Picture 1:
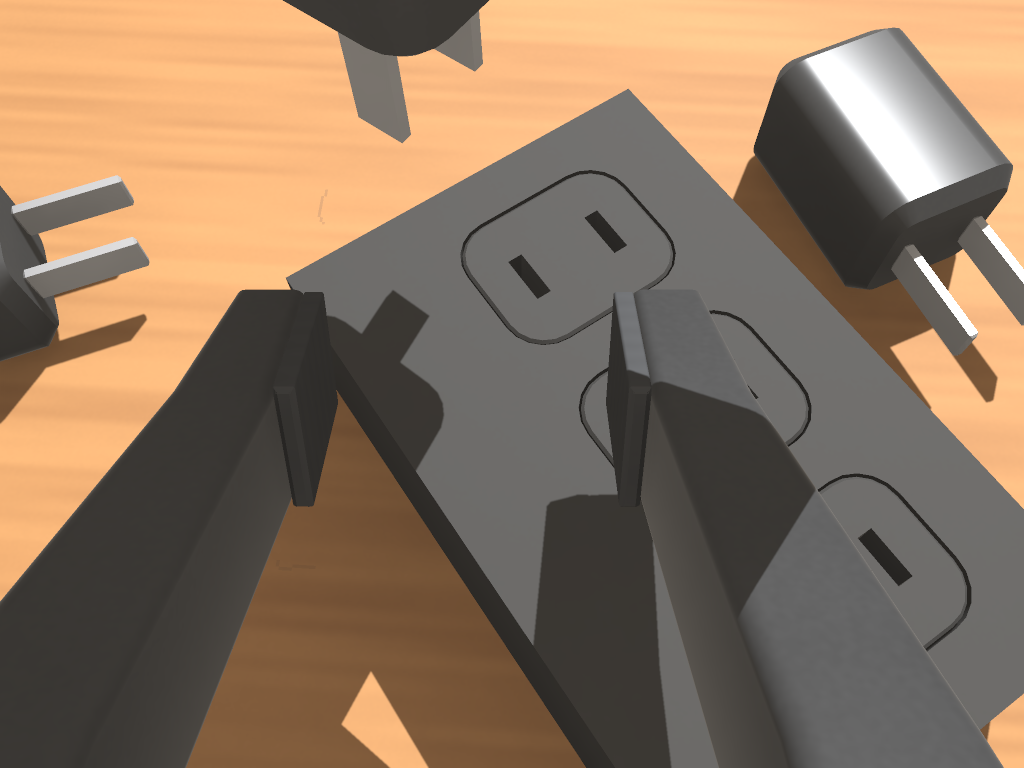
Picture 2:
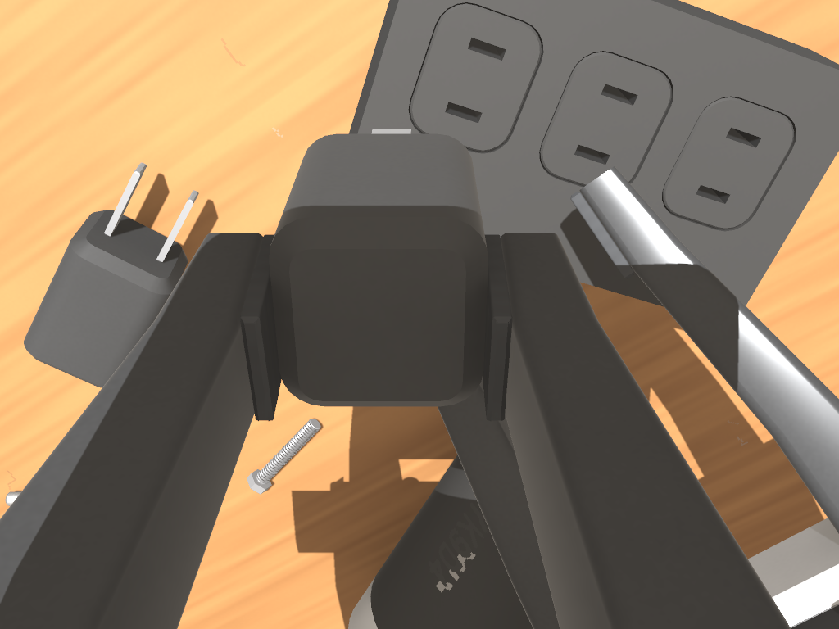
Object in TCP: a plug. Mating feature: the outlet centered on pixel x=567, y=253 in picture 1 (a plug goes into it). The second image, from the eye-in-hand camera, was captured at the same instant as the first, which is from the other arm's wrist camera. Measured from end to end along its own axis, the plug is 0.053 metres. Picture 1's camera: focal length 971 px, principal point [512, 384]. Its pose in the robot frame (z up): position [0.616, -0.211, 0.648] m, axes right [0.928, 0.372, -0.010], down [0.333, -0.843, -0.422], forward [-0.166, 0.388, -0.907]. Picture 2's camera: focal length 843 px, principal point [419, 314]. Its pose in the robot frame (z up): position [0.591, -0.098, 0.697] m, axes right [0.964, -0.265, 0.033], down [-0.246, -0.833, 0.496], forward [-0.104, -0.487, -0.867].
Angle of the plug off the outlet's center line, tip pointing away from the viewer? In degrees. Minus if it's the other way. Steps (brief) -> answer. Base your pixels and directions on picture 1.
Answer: Tip at [422, 92]
10 mm back along its center line: [411, 22]
If it were straight, that would be at [412, 24]
The difference has a component of 2.3 px away from the viewer
At about 7.31 px/mm, that's 2.3 / 7.31 = 0.3 mm
Its back end leans asin(0.3 / 10) = 2° that way, so its tip points toward the viewer
=> -2
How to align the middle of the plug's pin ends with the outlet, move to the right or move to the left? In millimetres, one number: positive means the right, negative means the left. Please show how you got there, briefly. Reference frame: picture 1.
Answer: Tip at [422, 92], outlet at [567, 253]
Gap along the axis ≈ 27.6 mm
Pushed straight in, it lands at [440, 231]
Its miss has a component of 126.2 px to the left
Scale that way ≈ 7.32 px/mm
Offset = 126.2 / 7.32 = 17.2 mm
=> 17.2
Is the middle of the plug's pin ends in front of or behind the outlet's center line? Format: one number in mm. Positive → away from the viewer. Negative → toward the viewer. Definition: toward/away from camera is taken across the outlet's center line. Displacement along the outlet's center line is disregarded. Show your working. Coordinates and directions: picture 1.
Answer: Picture 1: tip at [422, 92], outlet at [567, 253]
Picture 2: tip at [392, 170], outlet at [475, 81]
Let g be the gap along the axis, d the offset away from picture 1's camera, and s the offset to the right in picture 1
s ≈ -17.2 mm
In picture 1 it looks 16.7 mm out along the axis: 0.54 g + 0.84 d + 0.1 s = 16.7
In picture 2 it looks 8.5 mm out along the axis: 0.26 g - 0.92 d - 0.29 s = 8.5
Solving: g = 27.8 mm, d = 4.0 mm
=> 4.0
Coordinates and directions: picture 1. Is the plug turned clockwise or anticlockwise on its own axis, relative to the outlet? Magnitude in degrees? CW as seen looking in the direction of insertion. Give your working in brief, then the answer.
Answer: Across its tip, its midline runs from [380, 132] to [461, 54]
Matched to the outlet, that would run from [367, 120] to [475, 64]
So it's rolled about 19° anticlockwise
=> 19° anticlockwise
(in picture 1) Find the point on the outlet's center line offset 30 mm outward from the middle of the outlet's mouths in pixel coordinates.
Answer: [579, 102]
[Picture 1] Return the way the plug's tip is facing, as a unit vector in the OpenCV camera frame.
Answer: [0.03, 0.45, 0.89]
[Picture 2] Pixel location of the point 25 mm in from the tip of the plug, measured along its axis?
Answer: [387, 230]
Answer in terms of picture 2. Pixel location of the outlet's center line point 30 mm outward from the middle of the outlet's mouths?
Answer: [492, 129]
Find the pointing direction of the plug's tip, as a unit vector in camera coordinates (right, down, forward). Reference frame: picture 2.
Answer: [0.00, -0.49, 0.87]
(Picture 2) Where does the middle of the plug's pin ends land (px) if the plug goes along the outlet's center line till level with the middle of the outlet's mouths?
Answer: [391, 121]
